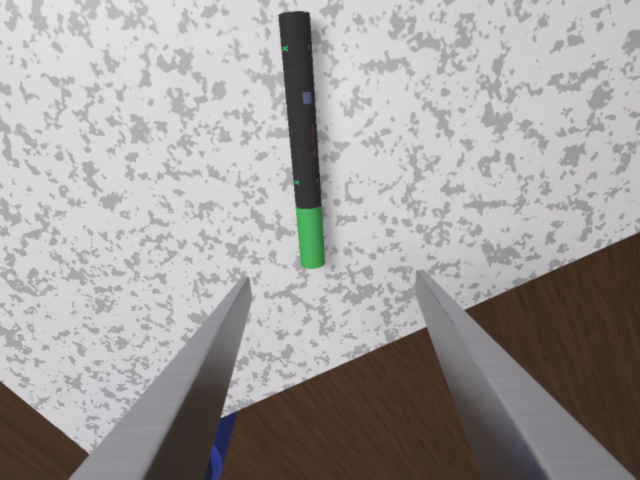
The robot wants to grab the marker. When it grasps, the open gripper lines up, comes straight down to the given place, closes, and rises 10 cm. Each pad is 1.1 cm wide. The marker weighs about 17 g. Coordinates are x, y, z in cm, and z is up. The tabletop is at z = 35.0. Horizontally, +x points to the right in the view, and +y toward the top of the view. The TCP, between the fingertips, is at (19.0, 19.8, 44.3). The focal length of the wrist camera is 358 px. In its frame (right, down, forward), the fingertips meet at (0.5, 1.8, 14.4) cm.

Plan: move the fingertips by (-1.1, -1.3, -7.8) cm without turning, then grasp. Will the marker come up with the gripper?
No

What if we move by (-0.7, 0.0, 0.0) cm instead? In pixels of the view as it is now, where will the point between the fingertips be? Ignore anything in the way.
(314, 284)

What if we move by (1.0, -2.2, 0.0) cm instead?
(355, 329)

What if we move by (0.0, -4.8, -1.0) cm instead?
(330, 360)

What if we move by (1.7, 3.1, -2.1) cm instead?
(373, 195)
